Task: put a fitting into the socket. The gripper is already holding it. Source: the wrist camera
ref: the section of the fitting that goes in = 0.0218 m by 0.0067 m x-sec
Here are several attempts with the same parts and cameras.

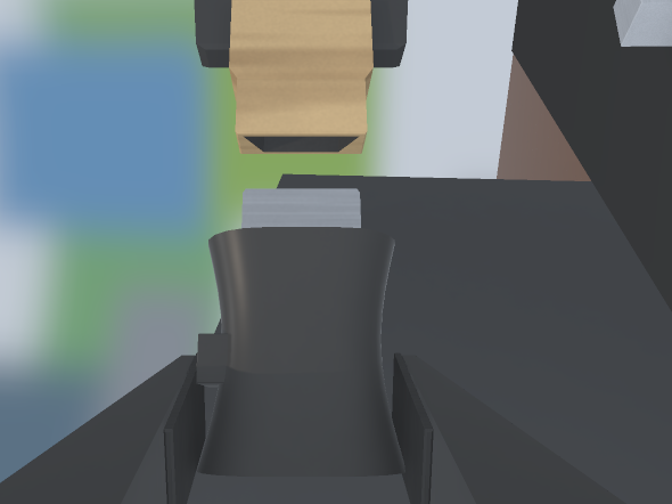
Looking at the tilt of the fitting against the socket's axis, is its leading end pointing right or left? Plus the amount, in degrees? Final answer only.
0°
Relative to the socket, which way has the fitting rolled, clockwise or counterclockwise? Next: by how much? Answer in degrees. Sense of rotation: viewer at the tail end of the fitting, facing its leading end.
0°
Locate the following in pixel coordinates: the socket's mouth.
(301, 144)

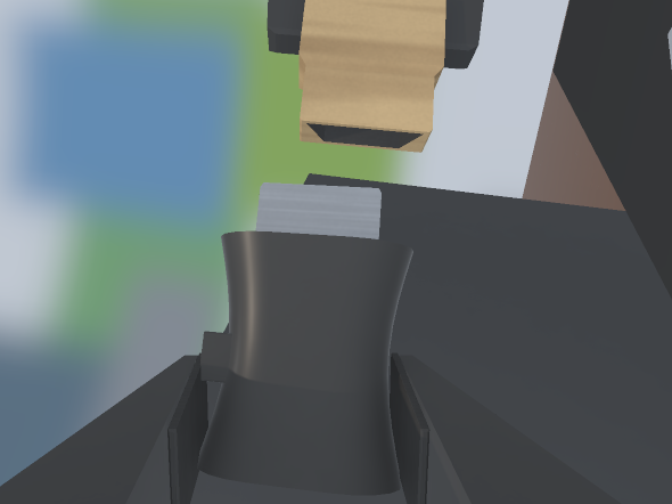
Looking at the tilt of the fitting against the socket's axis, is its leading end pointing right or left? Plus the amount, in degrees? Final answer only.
1° left
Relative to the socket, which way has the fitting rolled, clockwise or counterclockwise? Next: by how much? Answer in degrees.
7° counterclockwise
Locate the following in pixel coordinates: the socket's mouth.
(363, 137)
